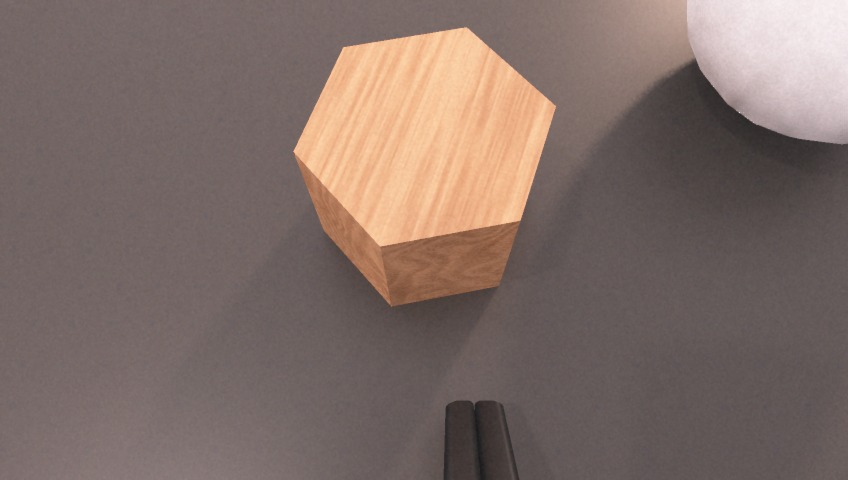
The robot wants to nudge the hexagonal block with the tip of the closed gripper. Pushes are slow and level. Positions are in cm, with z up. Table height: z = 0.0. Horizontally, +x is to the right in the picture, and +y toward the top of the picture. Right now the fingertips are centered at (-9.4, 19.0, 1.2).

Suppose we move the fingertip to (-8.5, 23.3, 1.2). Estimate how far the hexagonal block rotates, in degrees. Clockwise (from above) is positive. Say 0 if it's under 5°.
-18

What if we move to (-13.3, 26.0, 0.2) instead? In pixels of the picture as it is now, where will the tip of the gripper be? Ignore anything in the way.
(321, 150)
